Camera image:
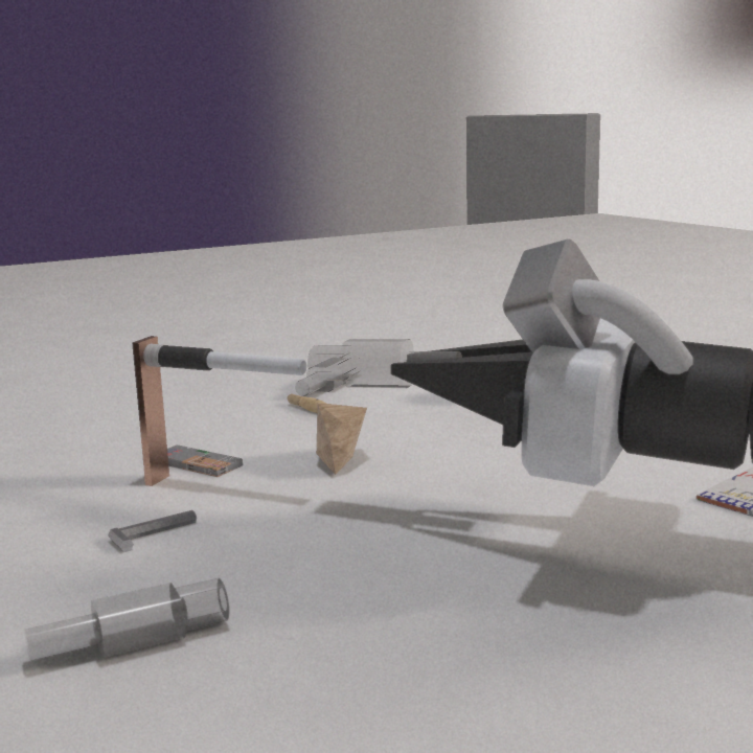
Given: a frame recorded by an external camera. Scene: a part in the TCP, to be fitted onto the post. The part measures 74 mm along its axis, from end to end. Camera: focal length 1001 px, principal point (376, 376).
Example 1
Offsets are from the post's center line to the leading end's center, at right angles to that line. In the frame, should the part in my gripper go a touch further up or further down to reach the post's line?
down
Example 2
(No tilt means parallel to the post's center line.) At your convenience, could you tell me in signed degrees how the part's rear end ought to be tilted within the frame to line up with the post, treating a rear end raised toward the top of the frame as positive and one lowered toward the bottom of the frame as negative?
-4°
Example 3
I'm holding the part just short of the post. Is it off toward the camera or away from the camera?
It's off toward the camera.
